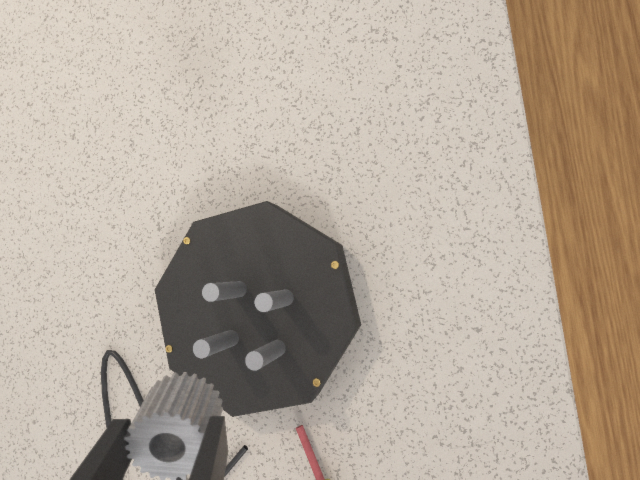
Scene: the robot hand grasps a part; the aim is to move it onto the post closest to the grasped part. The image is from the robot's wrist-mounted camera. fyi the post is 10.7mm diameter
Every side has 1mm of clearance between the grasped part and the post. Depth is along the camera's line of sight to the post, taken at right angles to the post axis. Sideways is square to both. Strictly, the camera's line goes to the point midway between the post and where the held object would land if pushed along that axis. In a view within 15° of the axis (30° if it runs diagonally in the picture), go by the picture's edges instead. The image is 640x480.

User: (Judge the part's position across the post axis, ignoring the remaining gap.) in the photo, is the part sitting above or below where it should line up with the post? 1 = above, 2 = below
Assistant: 2
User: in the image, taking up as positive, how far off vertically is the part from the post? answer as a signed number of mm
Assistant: -2 mm
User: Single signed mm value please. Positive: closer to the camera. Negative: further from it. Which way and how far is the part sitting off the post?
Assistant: -1
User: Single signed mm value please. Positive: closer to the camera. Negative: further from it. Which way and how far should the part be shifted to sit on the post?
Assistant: 1
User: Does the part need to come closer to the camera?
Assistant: Yes.
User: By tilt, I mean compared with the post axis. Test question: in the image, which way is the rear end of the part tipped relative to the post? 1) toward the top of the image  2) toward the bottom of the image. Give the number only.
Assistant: 2
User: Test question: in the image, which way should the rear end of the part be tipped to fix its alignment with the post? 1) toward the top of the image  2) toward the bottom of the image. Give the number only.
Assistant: 1
